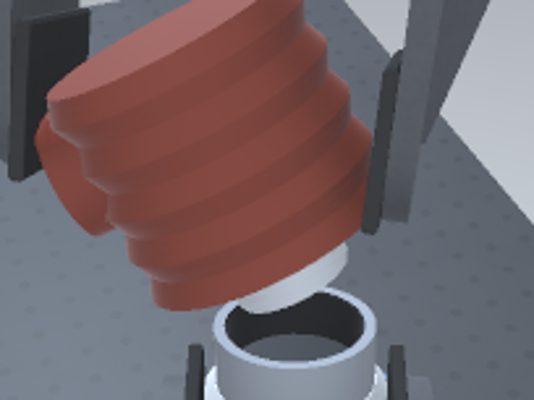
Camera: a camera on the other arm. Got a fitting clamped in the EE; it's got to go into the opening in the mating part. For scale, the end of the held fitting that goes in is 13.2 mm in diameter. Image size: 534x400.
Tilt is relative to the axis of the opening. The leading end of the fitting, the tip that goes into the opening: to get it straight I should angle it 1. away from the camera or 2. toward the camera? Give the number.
1
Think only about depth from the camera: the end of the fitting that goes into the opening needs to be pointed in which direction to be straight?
Away from the camera
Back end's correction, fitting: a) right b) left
a
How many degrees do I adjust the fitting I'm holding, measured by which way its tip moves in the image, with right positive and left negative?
-26°
